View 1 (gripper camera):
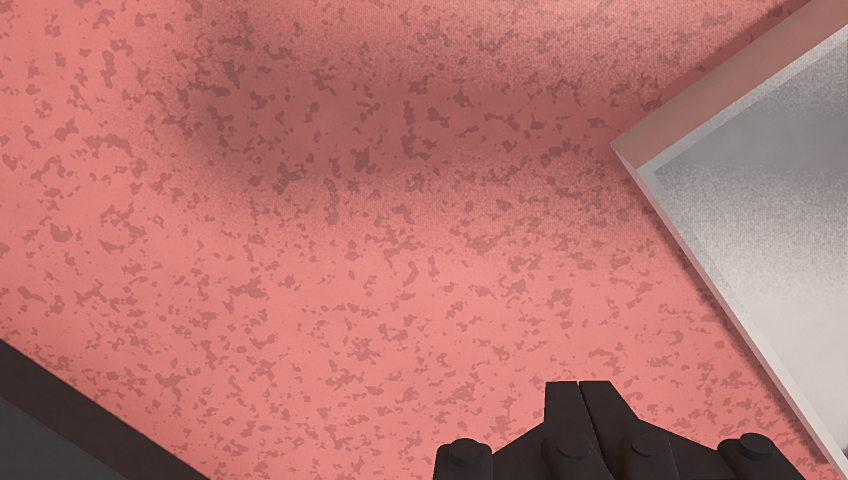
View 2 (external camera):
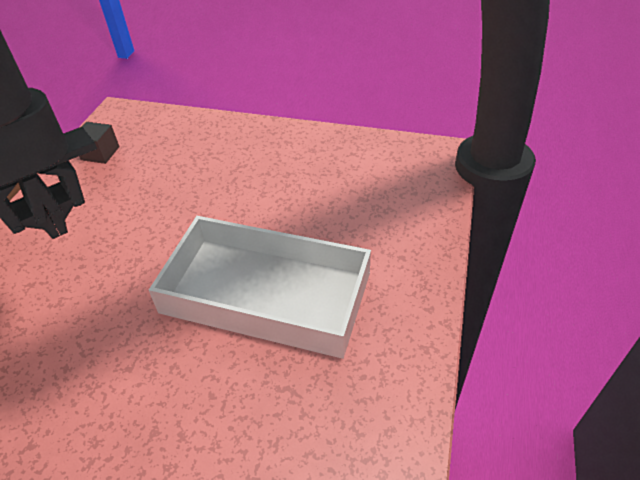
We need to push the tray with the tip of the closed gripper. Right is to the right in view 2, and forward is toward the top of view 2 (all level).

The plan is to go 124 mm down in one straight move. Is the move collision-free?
Yes
